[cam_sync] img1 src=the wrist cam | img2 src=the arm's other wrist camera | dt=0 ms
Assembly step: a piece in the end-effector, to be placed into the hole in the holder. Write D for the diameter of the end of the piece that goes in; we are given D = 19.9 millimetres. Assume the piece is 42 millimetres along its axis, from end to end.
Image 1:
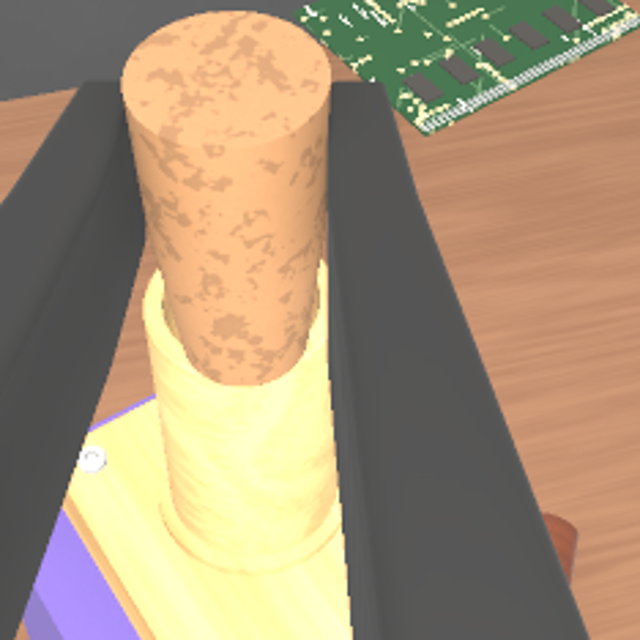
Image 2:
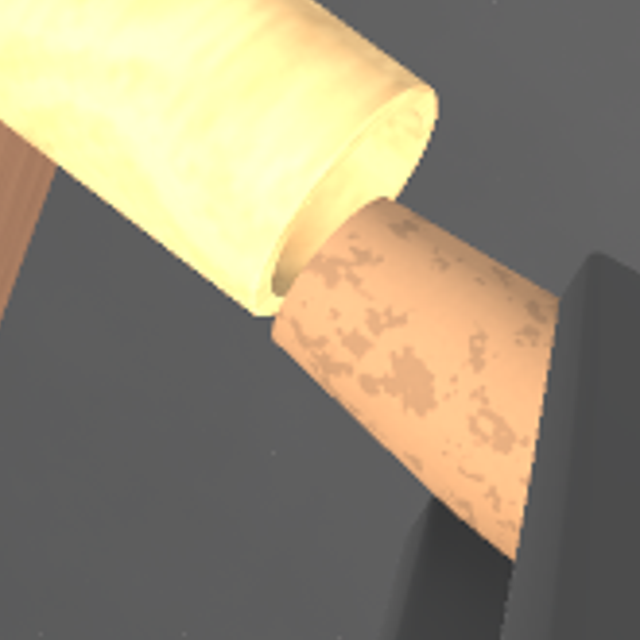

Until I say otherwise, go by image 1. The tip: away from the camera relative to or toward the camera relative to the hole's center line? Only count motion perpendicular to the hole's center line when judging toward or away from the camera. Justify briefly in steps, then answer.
Image 1: tip at [245, 335], hole at [241, 299]
Image 2: tip at [332, 269], hole at [348, 204]
Let g be the gap along the axis, d the offset away from image 1's camera, and s the offset to the right in image 1
s ≈ 0.2 mm
In image 1 it looks -4.5 mm out along the axis: 0.64 g + 0.77 d = -4.5
In image 2 it looks 2.3 mm out along the axis: 0.97 g + 0.22 d + 0.14 s = 2.3
Solving: g = 4.5 mm, d = -9.6 mm
Final answer: Toward
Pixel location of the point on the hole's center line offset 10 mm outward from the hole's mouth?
[237, 247]
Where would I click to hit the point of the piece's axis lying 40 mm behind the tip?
[227, 91]
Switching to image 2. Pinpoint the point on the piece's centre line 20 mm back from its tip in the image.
[518, 410]
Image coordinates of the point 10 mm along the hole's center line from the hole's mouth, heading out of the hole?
[436, 270]
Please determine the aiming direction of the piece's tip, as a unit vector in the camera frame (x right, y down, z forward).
[-0.80, -0.59, 0.14]
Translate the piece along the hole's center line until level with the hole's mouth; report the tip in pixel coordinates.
[290, 237]
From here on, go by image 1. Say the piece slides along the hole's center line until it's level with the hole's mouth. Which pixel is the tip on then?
[247, 358]
